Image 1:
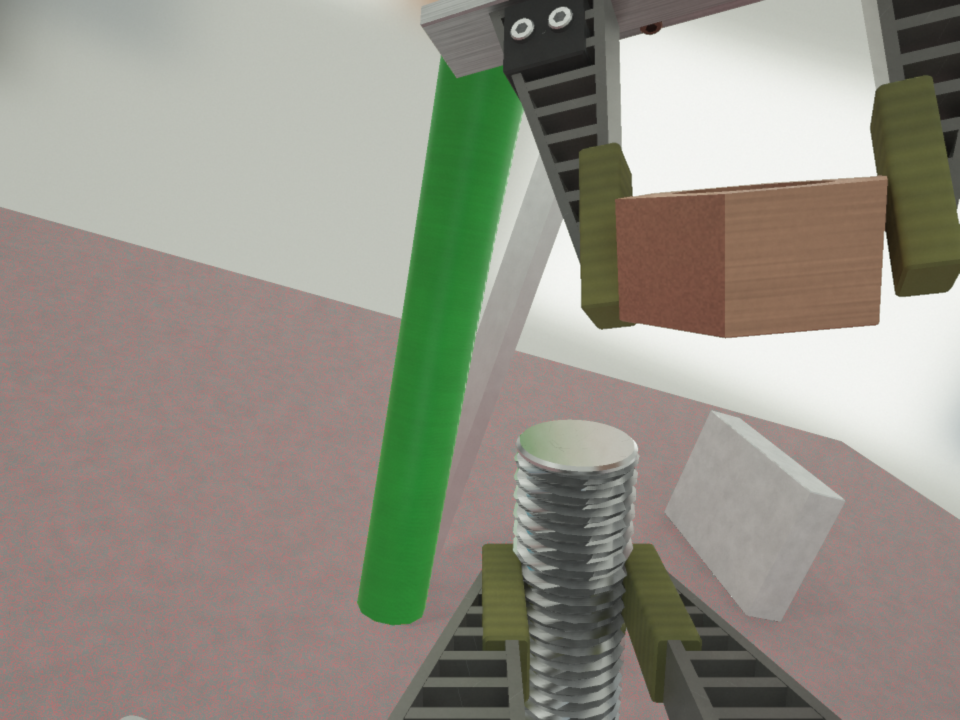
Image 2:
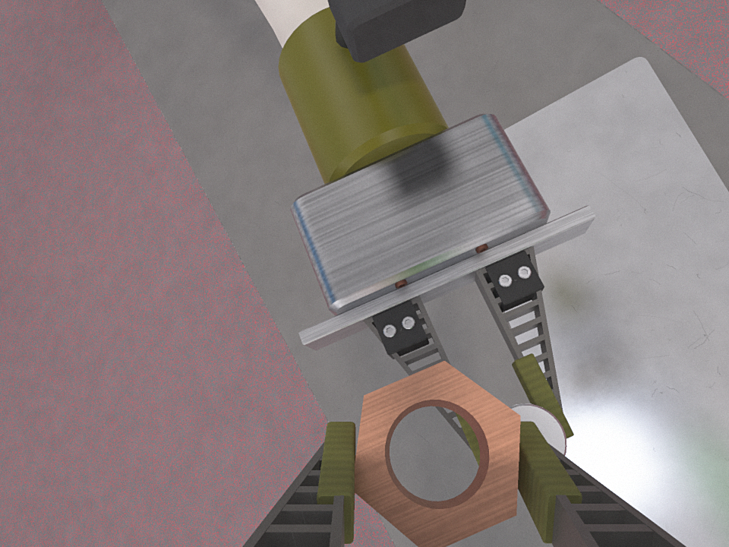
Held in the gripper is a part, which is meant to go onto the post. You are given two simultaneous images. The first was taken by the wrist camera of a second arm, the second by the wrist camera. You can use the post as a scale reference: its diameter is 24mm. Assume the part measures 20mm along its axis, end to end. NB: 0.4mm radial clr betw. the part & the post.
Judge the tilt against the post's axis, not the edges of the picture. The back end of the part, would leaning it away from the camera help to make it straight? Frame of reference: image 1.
No
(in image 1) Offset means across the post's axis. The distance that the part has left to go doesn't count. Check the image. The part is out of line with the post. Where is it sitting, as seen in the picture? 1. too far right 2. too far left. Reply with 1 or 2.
1
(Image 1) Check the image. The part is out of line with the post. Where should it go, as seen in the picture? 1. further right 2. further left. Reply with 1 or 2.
2
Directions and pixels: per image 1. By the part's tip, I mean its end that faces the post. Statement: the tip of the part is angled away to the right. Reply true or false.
true
